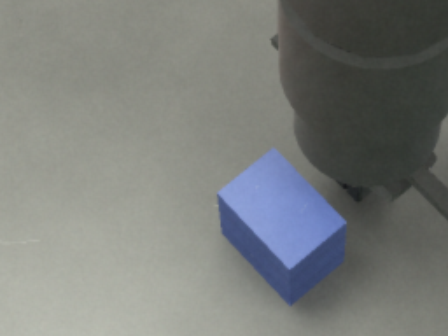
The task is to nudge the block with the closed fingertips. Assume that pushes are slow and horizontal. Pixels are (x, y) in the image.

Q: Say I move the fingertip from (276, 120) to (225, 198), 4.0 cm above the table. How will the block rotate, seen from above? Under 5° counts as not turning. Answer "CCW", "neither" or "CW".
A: CCW

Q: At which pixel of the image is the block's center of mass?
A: (282, 228)
